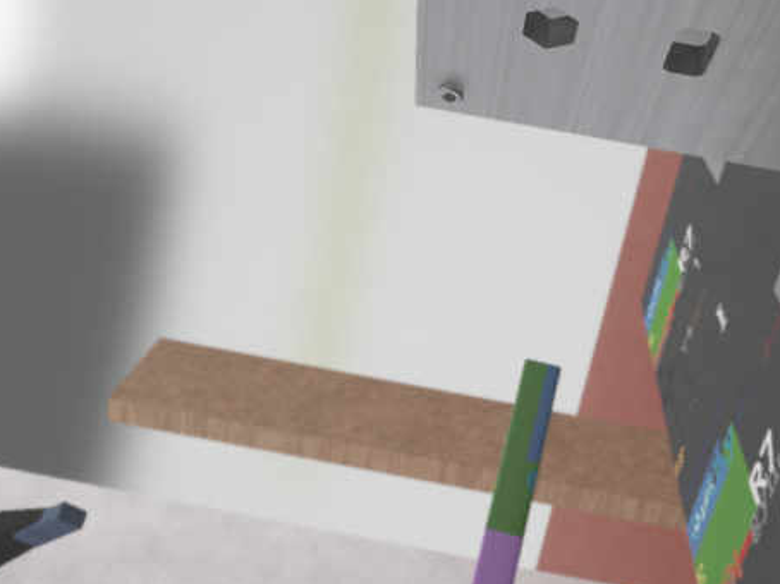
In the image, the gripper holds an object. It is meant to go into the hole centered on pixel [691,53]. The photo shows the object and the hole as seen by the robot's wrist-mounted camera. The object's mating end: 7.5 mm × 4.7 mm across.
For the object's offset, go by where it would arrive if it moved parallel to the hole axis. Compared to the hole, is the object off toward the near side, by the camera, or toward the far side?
Toward the far side, 10.6 mm.

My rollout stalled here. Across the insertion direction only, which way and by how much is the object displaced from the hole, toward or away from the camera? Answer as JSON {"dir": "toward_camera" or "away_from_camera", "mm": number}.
{"dir": "away_from_camera", "mm": 10.6}

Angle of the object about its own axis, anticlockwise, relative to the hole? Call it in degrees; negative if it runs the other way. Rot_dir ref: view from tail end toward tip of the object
3

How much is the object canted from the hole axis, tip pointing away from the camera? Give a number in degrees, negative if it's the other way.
-1

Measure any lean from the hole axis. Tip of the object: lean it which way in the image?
Left

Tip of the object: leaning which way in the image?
Right

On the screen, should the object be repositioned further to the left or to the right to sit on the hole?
It should be repositioned further to the right.

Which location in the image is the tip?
(540, 372)

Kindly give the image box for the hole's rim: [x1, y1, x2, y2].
[660, 26, 723, 78]

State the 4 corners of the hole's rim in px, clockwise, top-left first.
(678, 26), (723, 34), (702, 78), (660, 70)

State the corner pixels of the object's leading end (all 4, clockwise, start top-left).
(525, 358), (562, 366), (555, 385), (520, 377)

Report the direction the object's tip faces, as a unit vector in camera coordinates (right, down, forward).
[0.25, -0.91, 0.33]

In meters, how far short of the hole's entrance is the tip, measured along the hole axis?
0.0435 m

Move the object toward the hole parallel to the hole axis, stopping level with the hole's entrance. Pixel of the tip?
(583, 97)
